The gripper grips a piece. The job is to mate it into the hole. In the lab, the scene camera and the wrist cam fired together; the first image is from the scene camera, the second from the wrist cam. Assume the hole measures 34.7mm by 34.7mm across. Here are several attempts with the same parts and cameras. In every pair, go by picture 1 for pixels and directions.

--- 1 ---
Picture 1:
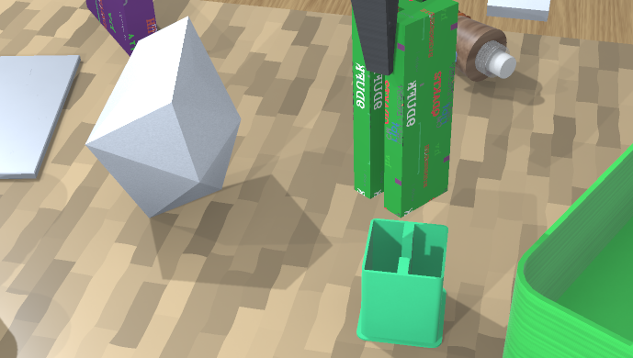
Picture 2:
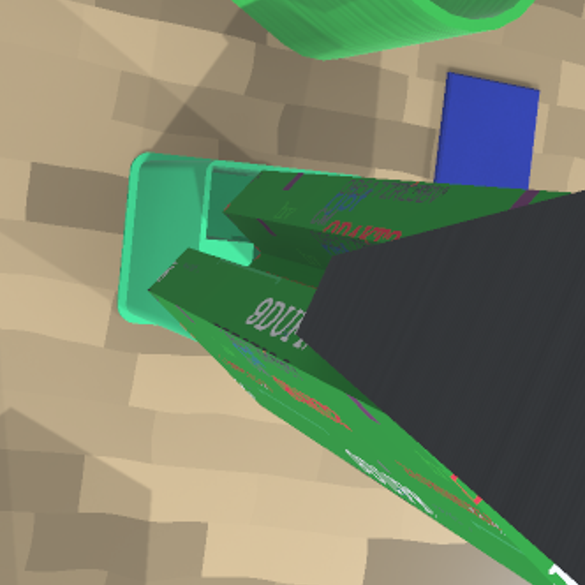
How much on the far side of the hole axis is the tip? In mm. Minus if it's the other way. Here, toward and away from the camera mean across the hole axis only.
14.9
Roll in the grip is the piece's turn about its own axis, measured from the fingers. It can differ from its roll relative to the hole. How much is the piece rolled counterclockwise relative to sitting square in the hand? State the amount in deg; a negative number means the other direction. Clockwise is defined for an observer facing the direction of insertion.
-18
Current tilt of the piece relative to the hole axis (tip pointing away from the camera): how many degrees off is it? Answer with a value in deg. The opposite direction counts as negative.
-4
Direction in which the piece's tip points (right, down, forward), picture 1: [0.03, 0.81, 0.59]

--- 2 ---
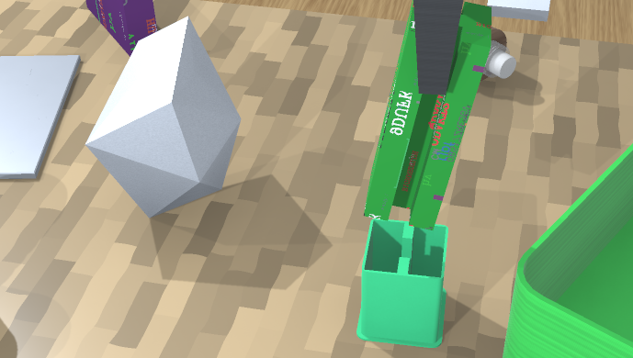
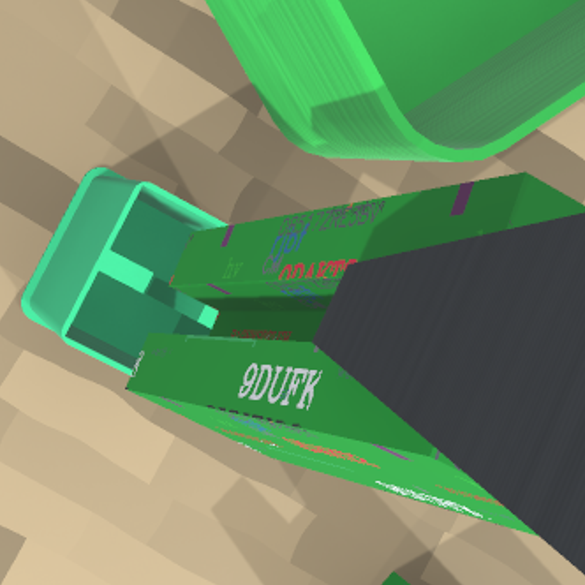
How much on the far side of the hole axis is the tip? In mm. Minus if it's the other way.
-3.0
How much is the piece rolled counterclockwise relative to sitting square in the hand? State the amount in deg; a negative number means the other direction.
0
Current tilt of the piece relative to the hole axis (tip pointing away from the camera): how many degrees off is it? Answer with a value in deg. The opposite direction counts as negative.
1
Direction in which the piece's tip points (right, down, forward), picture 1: [-0.15, 0.74, 0.66]

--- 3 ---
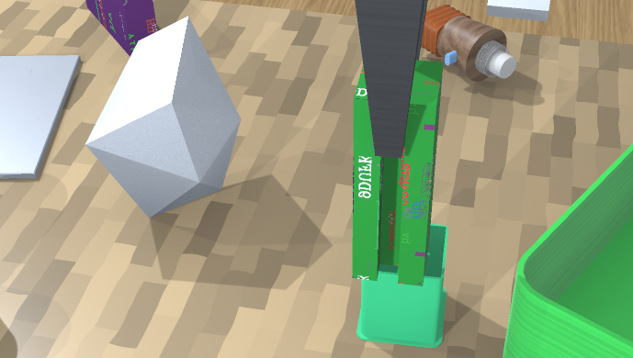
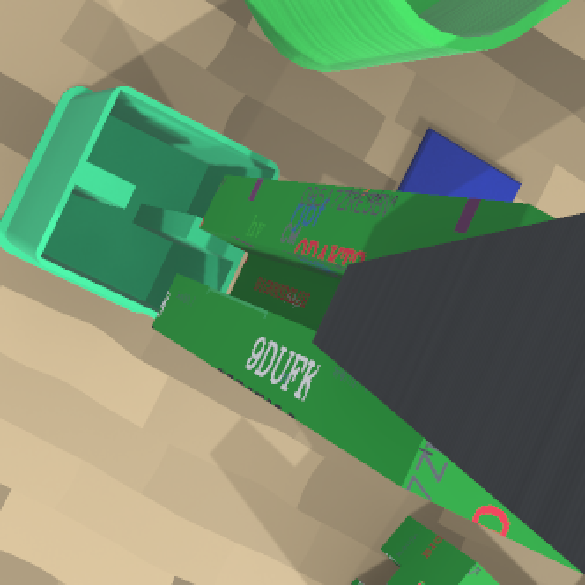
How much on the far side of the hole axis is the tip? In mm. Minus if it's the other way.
-19.3
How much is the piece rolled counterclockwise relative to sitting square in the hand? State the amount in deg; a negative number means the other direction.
0
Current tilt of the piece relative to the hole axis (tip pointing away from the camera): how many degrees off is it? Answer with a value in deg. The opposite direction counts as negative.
0
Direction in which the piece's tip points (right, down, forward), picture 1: [0.01, 0.76, 0.64]
